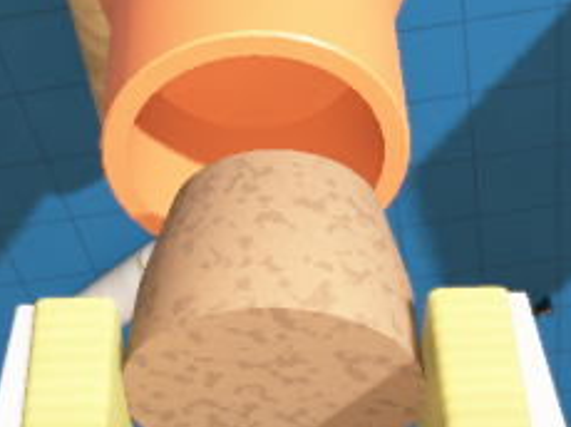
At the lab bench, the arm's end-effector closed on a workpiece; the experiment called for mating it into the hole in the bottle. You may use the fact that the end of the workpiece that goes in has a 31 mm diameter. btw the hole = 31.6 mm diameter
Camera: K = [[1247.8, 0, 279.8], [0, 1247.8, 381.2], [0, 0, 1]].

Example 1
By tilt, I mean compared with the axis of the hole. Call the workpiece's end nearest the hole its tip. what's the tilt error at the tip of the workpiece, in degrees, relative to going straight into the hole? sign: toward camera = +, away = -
+5°
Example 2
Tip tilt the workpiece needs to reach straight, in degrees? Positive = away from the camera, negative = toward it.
+5°
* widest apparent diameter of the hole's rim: 258 px
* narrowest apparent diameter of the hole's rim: 193 px
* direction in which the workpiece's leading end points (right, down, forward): [0.01, -0.85, 0.53]
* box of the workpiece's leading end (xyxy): [170, 150, 382, 285]
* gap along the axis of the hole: 10.2 mm
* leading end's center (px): [276, 222]
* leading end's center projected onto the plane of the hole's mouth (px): [274, 163]
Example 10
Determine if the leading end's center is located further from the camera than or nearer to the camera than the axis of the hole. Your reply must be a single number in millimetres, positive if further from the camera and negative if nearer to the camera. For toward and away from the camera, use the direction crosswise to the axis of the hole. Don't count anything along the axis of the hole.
0.6
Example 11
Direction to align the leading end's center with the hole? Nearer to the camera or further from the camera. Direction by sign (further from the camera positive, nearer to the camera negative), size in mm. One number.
-0.6
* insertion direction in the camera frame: [-0.03, -0.79, 0.61]
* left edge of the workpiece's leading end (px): [170, 222]
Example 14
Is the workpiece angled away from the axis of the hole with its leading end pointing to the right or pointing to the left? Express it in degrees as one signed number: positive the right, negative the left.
3
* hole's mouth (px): [255, 160]
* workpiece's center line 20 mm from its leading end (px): [273, 365]
